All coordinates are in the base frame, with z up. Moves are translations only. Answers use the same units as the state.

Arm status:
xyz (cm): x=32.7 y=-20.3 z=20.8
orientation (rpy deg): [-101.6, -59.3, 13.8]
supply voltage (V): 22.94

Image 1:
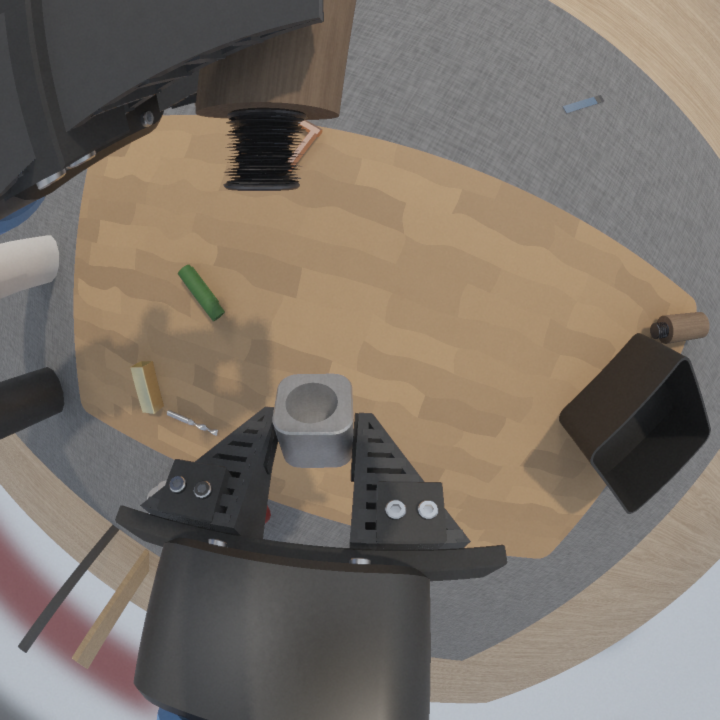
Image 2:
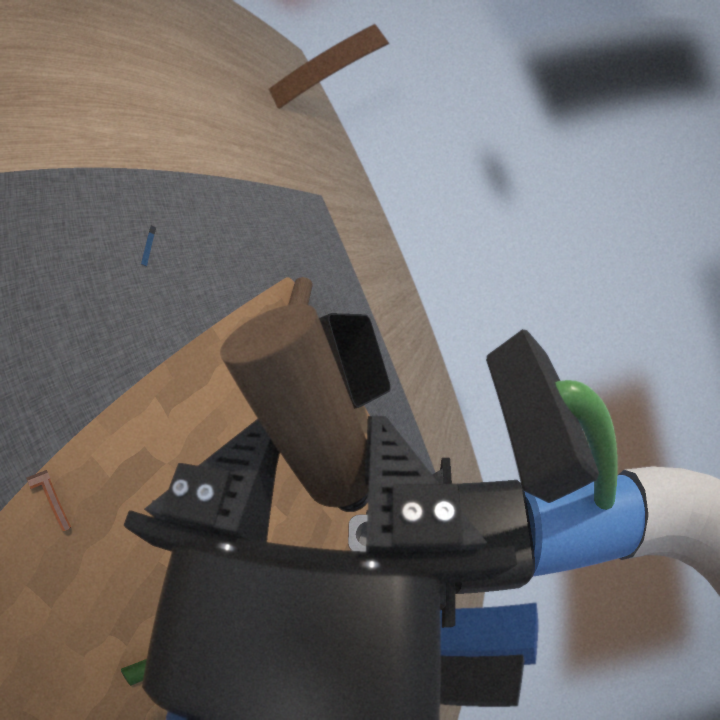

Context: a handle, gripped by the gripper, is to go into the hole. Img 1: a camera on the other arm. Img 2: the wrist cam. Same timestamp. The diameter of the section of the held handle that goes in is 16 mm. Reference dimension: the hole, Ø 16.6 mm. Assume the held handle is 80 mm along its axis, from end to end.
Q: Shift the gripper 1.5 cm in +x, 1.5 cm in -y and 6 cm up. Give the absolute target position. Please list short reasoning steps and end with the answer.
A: Now at x=32.7 y=-20.3 z=20.8
Move by x=1.5 y=-1.5 z=6.0
x: 32.7 + 1.5 = 34.2
y: -20.3 - 1.5 = -21.8
z: 20.8 + 6.0 = 26.8
Answer: x=34.2 y=-21.8 z=26.8
